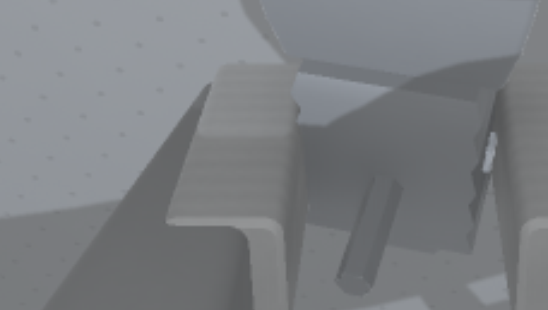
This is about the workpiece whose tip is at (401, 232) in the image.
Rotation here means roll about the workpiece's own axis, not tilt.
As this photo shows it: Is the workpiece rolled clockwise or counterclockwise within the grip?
clockwise
